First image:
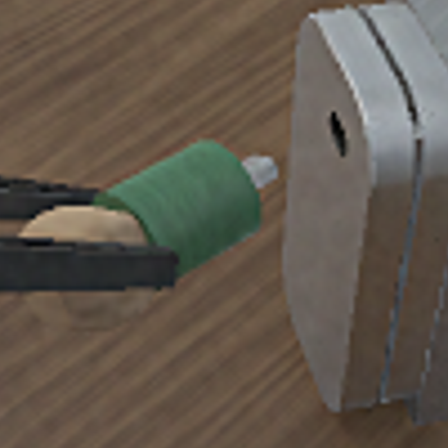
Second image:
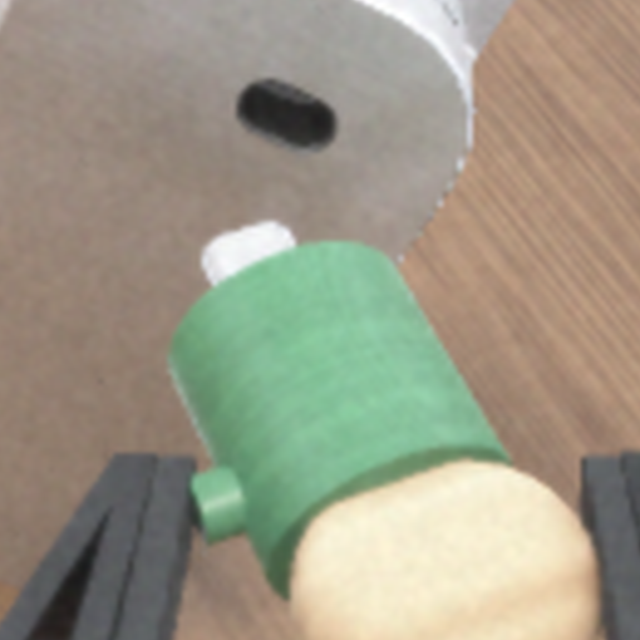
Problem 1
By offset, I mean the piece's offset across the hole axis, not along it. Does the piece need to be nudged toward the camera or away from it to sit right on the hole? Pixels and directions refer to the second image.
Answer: Toward it
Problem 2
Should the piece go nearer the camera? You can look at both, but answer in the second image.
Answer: Yes
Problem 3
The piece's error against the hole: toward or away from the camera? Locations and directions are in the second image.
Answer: Away
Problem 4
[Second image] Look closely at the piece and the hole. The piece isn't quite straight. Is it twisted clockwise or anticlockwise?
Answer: anticlockwise
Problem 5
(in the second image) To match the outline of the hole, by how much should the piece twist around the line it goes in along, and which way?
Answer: Clockwise, 29.9°.
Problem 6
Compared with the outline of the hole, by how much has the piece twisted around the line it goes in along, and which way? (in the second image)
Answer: Anticlockwise, 29.9°.
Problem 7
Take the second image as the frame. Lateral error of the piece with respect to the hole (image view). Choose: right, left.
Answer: Left
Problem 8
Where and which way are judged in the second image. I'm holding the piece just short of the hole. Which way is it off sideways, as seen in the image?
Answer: Left.
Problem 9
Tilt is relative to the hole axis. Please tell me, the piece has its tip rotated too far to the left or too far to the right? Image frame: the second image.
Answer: Too far to the left.
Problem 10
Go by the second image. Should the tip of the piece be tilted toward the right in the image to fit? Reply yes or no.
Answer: yes
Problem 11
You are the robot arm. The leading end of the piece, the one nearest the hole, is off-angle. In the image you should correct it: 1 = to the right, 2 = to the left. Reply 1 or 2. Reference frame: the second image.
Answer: 1
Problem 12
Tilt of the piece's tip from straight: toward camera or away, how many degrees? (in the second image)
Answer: Toward, 10.9°
